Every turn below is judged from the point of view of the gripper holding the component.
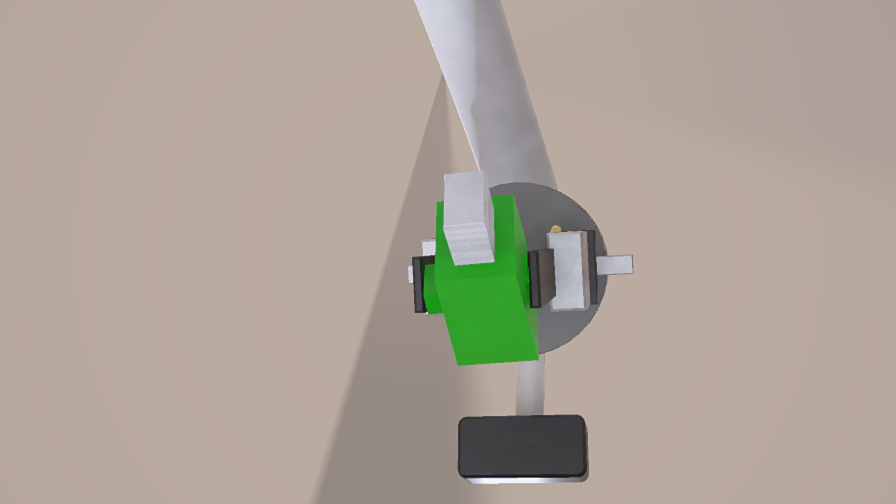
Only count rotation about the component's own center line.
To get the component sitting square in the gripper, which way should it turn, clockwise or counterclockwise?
counterclockwise
